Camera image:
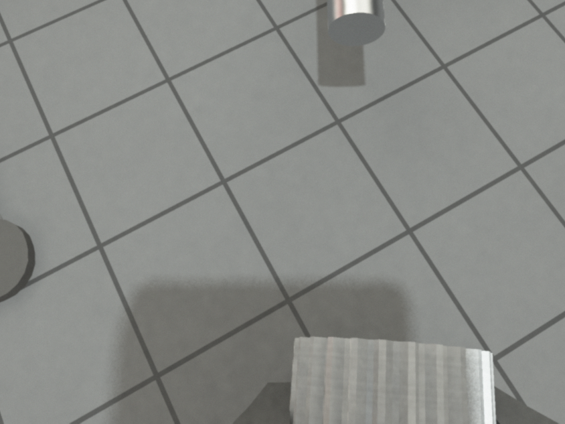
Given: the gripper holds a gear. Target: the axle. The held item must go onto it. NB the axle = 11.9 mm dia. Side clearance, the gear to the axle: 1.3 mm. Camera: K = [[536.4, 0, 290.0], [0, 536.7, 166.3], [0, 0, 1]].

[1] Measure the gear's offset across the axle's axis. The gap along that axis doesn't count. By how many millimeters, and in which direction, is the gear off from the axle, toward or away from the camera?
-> 1 mm away from the camera
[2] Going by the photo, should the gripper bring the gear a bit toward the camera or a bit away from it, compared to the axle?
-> A bit toward the camera, 1 mm.
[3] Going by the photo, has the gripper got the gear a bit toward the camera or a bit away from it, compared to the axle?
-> A bit away from the camera, 1 mm.
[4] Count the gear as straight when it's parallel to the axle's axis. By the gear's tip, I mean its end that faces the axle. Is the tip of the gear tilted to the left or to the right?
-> The tip is tilted to the right.
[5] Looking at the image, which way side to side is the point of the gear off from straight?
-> Right
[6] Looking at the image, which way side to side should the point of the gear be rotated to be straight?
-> Left
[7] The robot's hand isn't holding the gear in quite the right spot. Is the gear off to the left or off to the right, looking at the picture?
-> It's off to the right.
